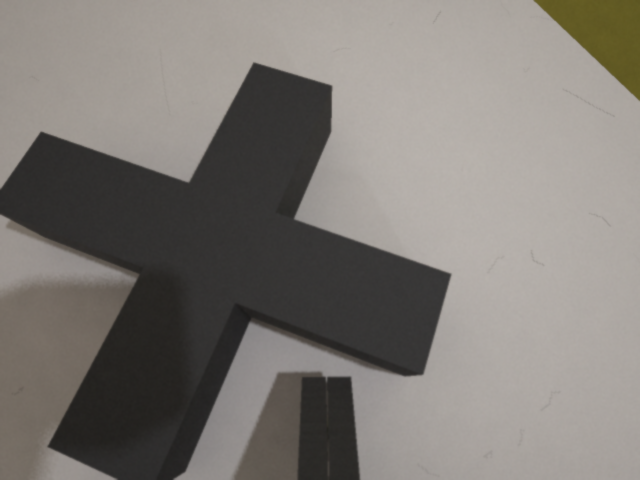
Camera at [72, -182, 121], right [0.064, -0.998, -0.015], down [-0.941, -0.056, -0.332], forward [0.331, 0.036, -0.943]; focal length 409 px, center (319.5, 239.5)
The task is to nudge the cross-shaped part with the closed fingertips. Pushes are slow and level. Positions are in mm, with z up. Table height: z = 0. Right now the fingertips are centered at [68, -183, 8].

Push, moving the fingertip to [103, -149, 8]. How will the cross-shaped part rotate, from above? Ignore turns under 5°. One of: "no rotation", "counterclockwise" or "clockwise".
no rotation

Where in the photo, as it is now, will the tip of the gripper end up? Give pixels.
[218, 263]
